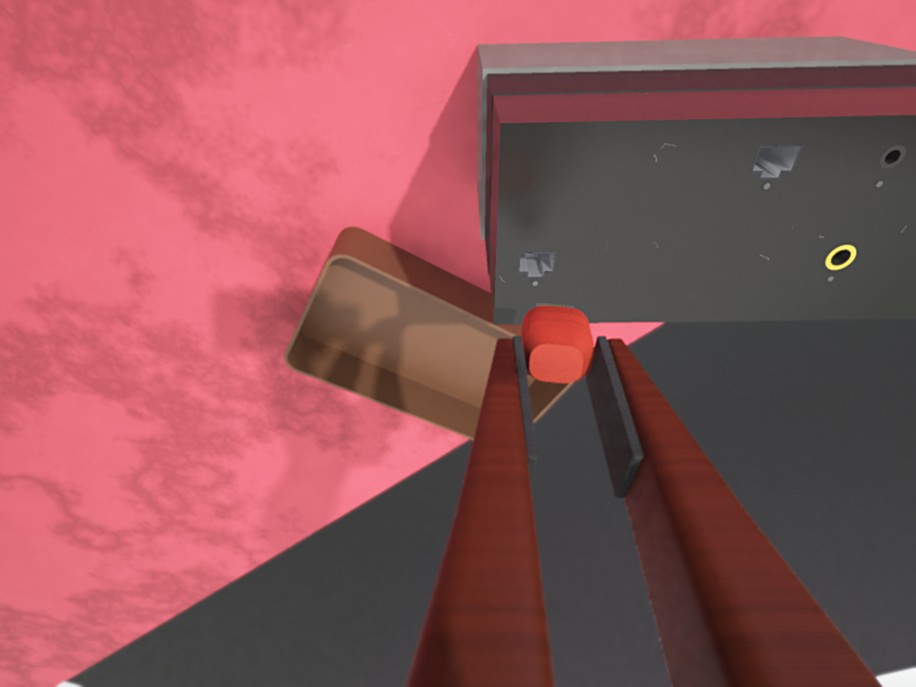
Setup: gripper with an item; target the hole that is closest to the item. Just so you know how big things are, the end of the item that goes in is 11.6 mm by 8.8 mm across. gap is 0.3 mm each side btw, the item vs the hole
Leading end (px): x=554, y=314
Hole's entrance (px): x=536, y=262
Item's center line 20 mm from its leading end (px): x=555, y=336
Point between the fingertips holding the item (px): x=554, y=357
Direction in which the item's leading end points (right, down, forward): [0.17, -0.36, 0.92]
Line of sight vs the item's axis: 17.8 degrees
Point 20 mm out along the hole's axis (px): x=544, y=291
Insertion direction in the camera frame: [0.00, -0.62, 0.79]
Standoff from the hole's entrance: 0.0334 m
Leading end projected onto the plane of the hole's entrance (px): x=540, y=262
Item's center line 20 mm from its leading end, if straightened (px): x=565, y=354
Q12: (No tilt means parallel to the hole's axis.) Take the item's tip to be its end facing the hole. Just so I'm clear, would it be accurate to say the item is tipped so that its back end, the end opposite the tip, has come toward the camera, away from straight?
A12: Yes
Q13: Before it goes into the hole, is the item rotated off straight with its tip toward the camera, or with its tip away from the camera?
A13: It's rotated with its tip away from the camera.
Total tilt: 19.1 degrees
